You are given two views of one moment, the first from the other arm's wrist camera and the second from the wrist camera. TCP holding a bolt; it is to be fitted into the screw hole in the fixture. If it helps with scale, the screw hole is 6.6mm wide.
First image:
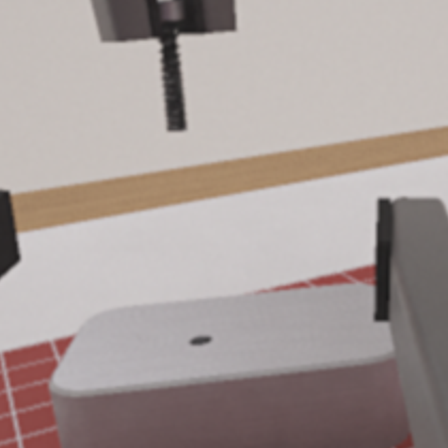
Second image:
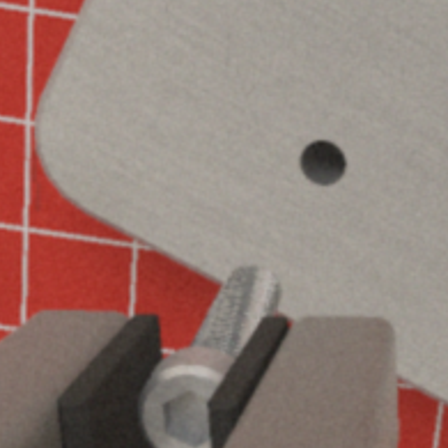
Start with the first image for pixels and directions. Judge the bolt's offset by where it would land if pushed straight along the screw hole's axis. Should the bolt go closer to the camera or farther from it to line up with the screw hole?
Closer
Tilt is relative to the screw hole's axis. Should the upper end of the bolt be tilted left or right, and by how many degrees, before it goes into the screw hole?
Left, 2.2 degrees
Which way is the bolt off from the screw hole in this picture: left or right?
right
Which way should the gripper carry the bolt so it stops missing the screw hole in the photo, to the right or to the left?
It should carry it to the left.
